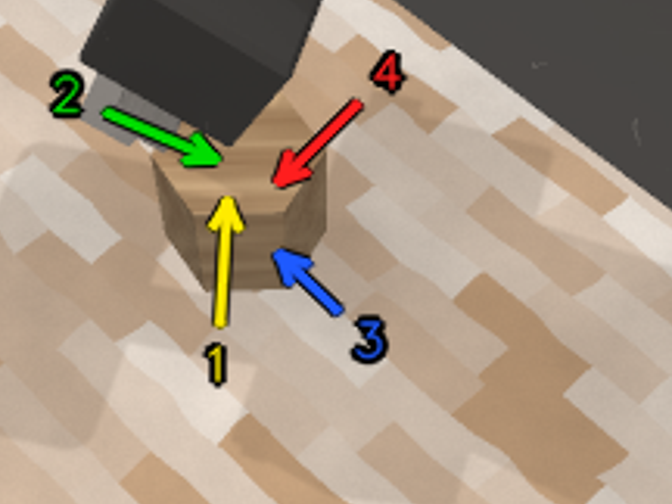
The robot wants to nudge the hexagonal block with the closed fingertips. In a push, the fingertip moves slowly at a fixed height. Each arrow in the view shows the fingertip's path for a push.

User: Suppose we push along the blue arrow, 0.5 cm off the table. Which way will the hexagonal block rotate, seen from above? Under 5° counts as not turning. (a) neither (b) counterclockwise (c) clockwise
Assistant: a
